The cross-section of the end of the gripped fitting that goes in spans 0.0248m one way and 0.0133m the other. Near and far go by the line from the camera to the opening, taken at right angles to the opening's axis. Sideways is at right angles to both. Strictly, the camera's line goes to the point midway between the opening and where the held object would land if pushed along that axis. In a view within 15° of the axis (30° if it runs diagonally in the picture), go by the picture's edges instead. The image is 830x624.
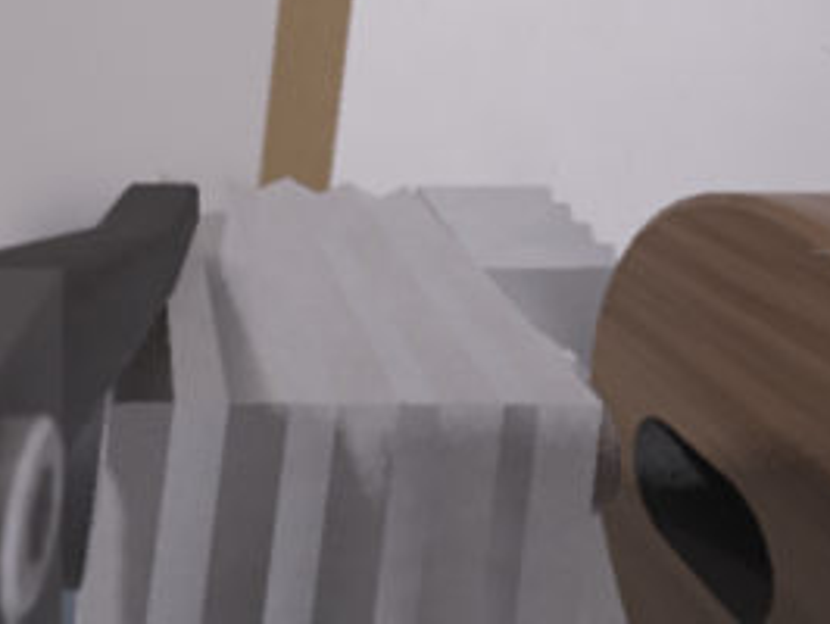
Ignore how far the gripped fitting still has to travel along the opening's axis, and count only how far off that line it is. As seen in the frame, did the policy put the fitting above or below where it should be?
Above
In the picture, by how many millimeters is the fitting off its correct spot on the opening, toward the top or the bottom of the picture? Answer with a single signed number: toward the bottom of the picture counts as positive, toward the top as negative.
-11 mm
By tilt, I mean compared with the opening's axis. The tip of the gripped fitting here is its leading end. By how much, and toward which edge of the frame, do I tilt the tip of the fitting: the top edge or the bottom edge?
2.5° toward the top edge
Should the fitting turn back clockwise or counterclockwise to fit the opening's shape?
counterclockwise
